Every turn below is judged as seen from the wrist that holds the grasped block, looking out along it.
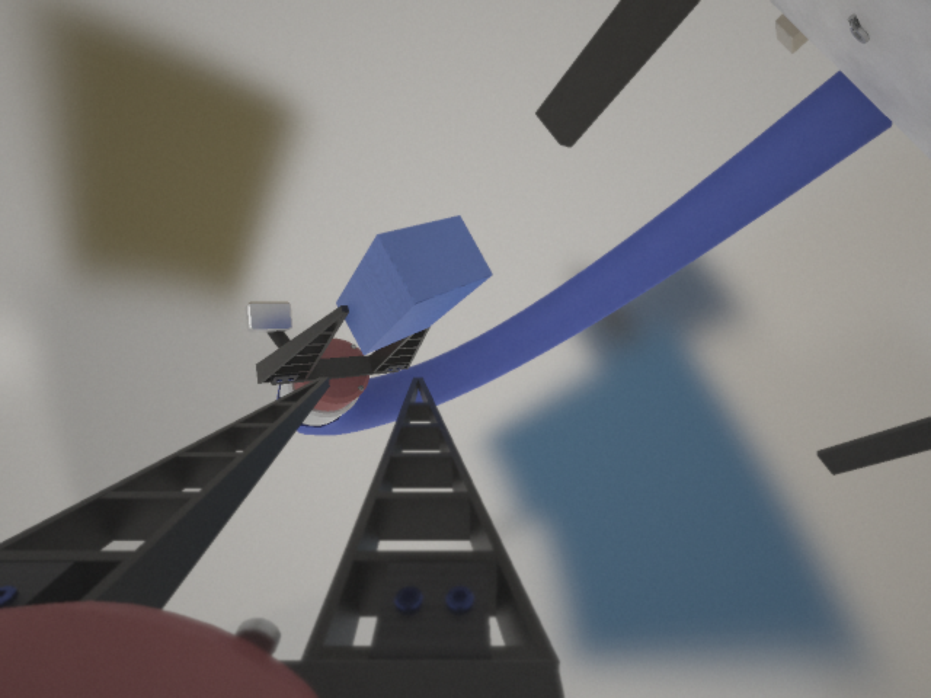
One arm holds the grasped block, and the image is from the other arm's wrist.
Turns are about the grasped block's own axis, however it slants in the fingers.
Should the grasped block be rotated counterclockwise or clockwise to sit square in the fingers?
Counterclockwise
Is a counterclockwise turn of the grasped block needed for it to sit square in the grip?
Yes
